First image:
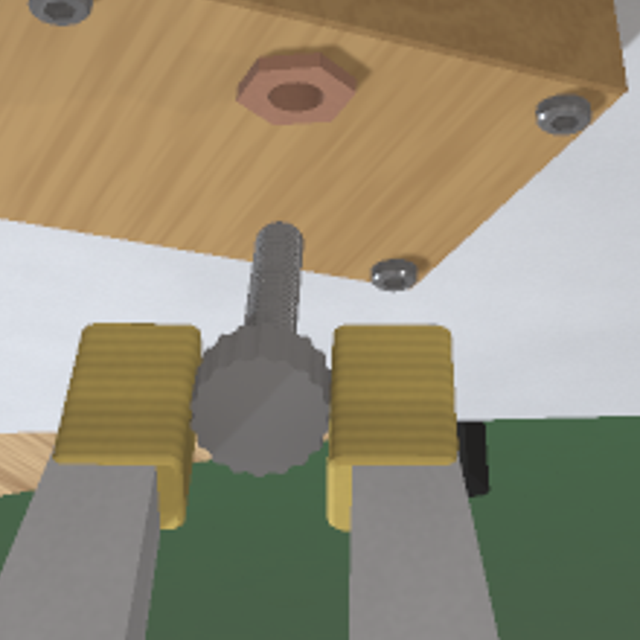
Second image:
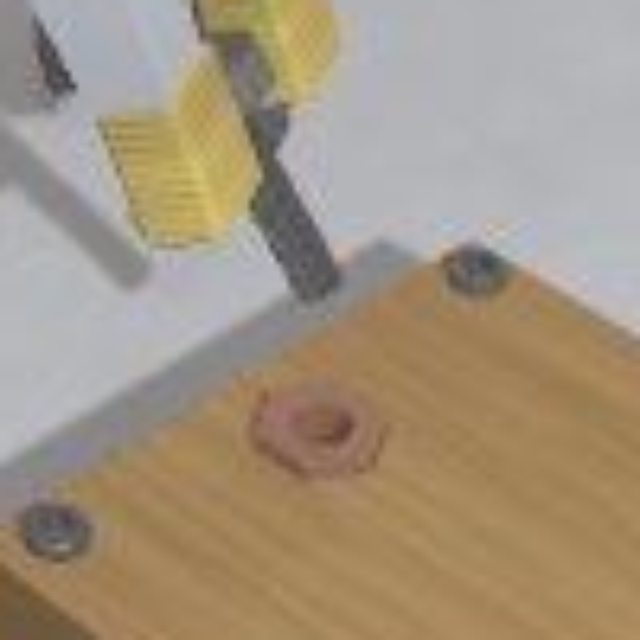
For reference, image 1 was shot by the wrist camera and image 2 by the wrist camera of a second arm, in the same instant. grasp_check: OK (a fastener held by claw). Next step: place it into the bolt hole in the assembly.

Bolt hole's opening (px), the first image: [296, 97]
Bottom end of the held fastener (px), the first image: [279, 241]
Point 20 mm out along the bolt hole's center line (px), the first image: [292, 273]
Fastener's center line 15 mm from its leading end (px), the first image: [269, 337]
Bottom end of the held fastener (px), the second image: [321, 289]
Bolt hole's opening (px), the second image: [321, 424]
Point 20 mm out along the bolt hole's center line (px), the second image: [332, 254]
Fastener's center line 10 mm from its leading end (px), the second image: [272, 202]
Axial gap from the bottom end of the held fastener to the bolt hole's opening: 17 mm
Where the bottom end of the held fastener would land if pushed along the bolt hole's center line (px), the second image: [313, 431]
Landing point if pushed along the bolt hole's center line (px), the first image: [283, 95]

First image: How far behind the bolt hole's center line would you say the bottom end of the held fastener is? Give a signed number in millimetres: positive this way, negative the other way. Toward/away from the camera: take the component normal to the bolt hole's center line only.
0

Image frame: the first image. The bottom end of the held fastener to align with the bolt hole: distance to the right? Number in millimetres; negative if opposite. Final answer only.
1

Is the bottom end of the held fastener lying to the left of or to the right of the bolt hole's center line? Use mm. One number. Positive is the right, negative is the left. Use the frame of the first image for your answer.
-1

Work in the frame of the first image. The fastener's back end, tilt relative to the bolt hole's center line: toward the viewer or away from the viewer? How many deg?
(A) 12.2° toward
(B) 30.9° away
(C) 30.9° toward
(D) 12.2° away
C

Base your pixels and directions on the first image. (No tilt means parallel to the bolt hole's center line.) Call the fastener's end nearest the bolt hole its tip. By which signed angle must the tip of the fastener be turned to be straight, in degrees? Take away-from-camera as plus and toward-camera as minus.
-30.9°

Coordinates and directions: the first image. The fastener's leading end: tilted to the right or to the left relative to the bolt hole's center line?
Right

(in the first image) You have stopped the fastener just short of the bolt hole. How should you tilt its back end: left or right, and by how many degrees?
Right, 2.7°
